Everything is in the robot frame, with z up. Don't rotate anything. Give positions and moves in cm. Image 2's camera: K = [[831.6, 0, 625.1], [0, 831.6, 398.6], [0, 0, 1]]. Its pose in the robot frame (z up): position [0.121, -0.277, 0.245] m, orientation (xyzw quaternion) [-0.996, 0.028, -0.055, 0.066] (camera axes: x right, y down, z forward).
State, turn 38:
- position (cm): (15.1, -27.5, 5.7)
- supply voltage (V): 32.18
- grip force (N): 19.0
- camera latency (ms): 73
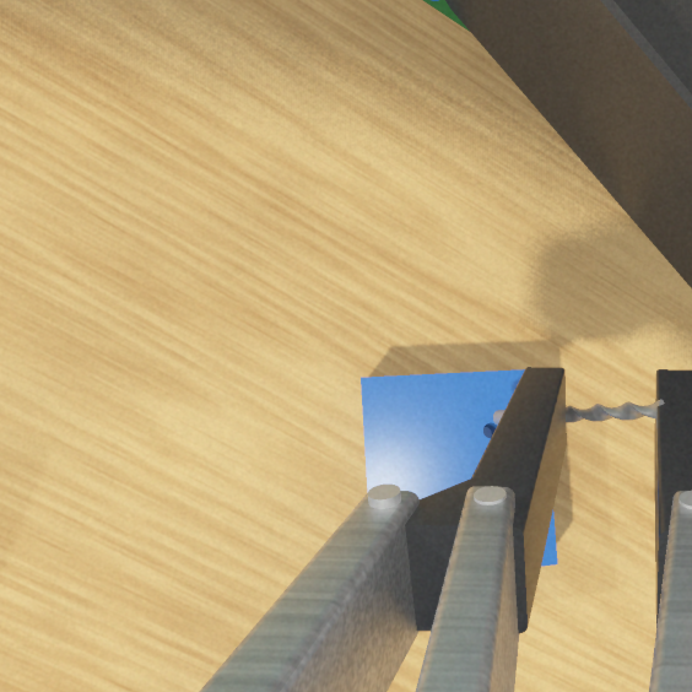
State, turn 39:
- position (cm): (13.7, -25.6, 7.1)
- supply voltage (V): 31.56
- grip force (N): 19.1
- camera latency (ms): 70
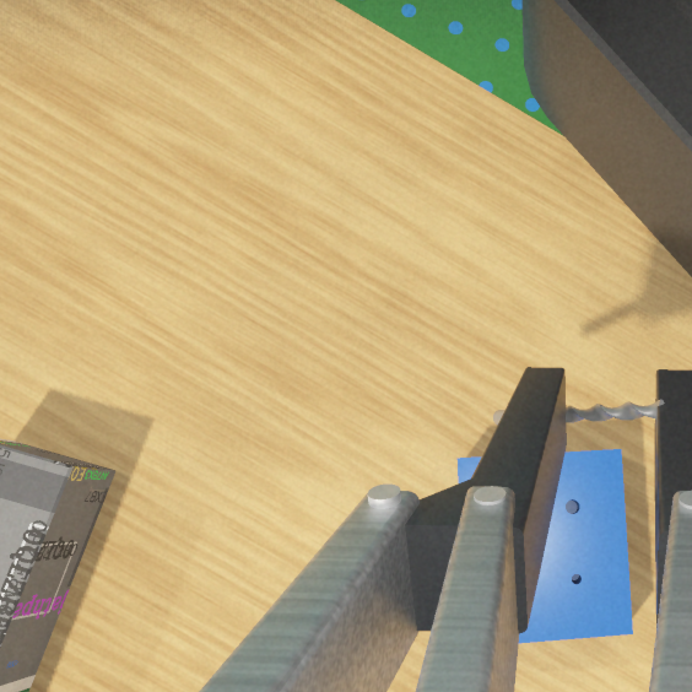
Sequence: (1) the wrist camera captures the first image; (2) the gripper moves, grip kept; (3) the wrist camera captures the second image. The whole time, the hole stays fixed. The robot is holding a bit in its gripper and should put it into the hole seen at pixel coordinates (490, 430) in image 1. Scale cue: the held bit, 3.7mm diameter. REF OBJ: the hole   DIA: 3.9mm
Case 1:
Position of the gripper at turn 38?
(15.1, -27.5, 5.7)
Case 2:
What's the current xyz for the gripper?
(13.7, -25.6, 7.1)
